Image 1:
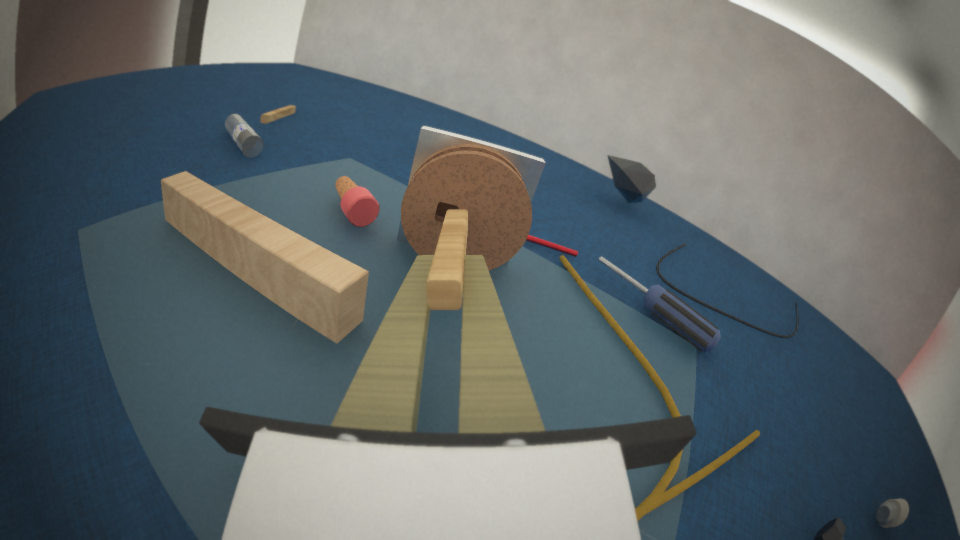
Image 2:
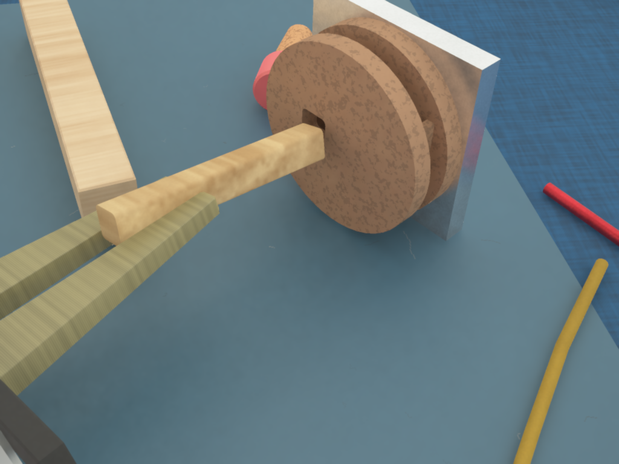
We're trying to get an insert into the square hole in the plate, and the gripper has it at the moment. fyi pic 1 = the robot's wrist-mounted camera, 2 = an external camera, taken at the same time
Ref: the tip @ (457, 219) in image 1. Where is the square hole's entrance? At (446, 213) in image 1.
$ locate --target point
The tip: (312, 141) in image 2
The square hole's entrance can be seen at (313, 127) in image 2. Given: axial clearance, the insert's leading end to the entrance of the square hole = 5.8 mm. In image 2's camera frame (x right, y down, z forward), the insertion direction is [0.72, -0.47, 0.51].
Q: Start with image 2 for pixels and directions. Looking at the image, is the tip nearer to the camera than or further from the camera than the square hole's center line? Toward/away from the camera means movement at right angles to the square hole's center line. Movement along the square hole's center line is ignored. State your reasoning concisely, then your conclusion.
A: Image 2: tip at (312, 141), square hole at (313, 127)
Image 1: tip at (457, 219), square hole at (446, 213)
Let g be the gap along the axis, d the offset away from image 2's camera, and s the offset downward in image 2
s ≈ 3.7 mm
In image 2 it looks 2.2 mm out along the axis: 0.82 g + 0.57 d = 2.2
In image 1 it looks 5.8 mm across the axis (right is positive): -0.73 d + 0.68 s = 5.8
Solving: g = 5.8 mm, d = -4.5 mm
So: nearer

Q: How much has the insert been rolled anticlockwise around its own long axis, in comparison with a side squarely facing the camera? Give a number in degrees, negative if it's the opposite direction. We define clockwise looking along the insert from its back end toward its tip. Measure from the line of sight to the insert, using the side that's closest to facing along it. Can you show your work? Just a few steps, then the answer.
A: Across its tip, its midline runs from (311, 125) to (314, 156)
Square to the camera, that would run from (306, 125) to (319, 156)
So it's rolled about 28° clockwise
So: -28

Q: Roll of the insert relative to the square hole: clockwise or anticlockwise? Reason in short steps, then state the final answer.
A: Across its tip, its midline runs from (311, 125) to (314, 156)
Matched to the square hole, that would run from (314, 127) to (311, 154)
So it's rolled about 16° anticlockwise
So: anticlockwise

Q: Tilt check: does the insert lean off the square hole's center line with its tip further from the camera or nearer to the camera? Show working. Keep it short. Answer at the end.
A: If it were straight, the insert would be seen about 56° from end-on
It's seen about 53° from end-on
Its back end leans 56 - 53 = 3° nearer to the camera, so its tip points further from the camera
So: further

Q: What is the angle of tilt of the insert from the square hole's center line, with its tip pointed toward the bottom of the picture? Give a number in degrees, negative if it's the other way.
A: 6

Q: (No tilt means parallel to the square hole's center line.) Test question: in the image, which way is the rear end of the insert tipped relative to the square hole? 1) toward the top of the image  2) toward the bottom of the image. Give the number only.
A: 1

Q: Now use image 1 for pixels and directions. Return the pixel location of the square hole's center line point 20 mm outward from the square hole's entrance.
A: (443, 230)

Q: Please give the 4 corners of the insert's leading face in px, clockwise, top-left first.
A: (446, 209), (467, 209), (468, 229), (446, 229)

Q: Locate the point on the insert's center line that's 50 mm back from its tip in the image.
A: (449, 261)

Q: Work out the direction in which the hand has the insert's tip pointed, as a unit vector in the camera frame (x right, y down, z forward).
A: [0.01, -0.45, 0.89]

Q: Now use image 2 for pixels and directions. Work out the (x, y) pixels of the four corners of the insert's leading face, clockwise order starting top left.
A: (300, 122), (322, 129), (325, 160), (303, 152)

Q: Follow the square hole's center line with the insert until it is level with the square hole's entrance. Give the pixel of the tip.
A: (325, 133)

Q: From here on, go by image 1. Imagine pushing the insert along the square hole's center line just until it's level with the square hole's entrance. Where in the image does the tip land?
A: (457, 214)

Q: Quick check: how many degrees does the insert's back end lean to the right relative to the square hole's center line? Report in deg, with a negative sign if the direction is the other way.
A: -1

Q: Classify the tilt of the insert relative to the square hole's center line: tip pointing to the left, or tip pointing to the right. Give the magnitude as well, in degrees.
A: right, 1 deg
